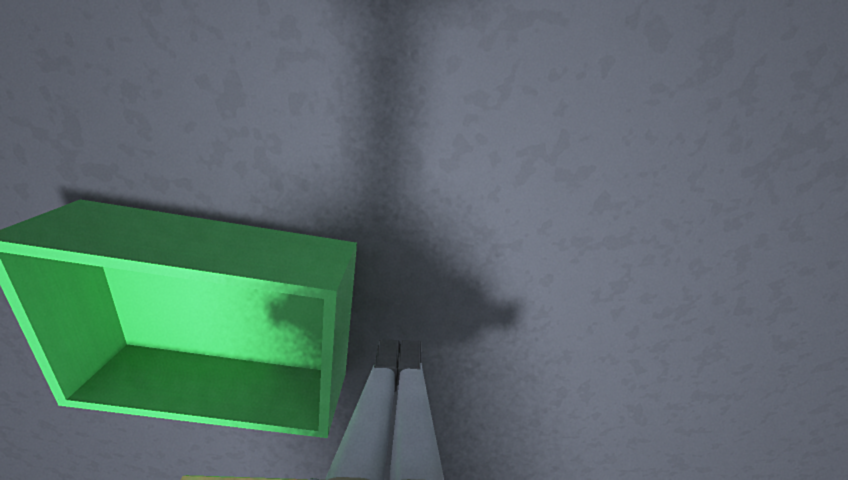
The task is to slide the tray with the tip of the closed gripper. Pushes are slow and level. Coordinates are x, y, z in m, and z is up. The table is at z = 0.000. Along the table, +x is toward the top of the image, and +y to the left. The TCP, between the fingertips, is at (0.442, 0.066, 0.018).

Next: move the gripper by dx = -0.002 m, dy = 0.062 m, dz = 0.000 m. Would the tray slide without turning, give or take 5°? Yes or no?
No

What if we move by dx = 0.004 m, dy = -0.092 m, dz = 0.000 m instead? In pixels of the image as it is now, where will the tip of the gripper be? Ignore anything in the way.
(619, 347)

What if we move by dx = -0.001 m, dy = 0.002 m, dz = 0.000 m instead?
(396, 352)

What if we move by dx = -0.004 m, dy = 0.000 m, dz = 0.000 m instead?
(400, 358)

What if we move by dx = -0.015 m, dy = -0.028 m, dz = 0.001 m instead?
(462, 380)

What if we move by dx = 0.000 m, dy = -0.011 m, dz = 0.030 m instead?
(425, 414)
